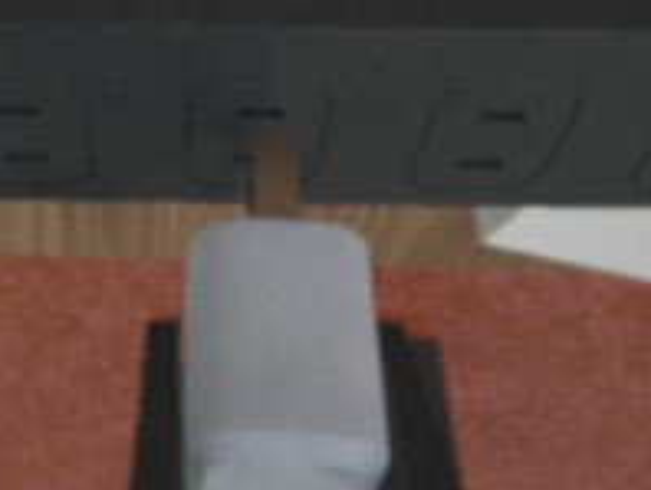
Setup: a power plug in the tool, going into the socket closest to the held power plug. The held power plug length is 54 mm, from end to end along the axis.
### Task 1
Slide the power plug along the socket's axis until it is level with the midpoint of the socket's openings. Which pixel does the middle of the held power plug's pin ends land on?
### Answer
(266, 125)
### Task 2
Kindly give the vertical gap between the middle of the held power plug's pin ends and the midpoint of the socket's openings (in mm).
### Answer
6.8
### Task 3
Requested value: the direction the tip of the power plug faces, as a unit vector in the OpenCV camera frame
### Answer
[0.05, -0.79, 0.62]
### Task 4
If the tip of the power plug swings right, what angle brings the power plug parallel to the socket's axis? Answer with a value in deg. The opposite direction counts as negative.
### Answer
-1
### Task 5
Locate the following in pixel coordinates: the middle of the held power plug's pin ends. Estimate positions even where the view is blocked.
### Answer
(269, 159)
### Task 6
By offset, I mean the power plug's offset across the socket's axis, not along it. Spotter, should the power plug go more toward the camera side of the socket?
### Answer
No
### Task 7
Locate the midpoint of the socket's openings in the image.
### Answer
(255, 139)
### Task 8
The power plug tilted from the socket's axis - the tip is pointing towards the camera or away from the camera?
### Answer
Away
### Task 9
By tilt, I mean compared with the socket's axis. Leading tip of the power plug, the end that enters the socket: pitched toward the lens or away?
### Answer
Away
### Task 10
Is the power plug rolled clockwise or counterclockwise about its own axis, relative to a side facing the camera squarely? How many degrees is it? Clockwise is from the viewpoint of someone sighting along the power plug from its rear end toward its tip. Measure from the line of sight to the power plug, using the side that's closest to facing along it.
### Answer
7° clockwise
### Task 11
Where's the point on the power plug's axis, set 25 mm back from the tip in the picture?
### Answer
(273, 294)
